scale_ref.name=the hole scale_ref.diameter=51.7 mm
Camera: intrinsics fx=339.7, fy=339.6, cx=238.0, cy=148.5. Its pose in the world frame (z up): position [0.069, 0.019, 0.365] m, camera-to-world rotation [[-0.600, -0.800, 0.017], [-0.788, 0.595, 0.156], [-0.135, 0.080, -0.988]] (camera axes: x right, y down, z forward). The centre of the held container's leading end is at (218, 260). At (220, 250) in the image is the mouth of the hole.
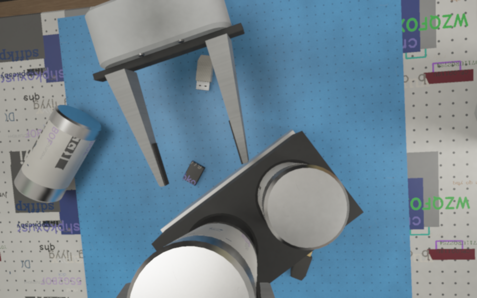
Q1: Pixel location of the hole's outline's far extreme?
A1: (214, 285)
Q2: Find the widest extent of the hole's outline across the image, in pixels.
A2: 70 px
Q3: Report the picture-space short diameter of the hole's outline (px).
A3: 69 px
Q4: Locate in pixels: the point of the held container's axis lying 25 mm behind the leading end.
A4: (213, 268)
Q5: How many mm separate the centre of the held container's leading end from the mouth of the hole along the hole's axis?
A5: Can't tell exactly from this far: probably 6 to 33 mm. A closer look would settle it.
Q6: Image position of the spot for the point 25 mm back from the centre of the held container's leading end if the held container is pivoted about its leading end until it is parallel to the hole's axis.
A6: (216, 273)
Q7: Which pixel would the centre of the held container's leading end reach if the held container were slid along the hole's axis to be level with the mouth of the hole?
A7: (221, 249)
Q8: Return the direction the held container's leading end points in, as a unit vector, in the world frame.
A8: [-0.12, 0.19, -0.97]
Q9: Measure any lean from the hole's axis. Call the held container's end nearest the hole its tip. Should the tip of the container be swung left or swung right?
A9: It should be swung left.
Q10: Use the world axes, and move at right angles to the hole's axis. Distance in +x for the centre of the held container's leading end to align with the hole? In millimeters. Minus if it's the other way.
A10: -0.9
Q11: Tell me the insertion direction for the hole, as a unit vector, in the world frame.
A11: [0.00, 0.17, -0.99]
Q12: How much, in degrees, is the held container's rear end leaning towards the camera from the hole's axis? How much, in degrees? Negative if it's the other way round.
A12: 6
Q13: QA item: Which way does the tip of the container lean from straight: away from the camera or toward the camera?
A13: The tip leans 6° away from the camera.
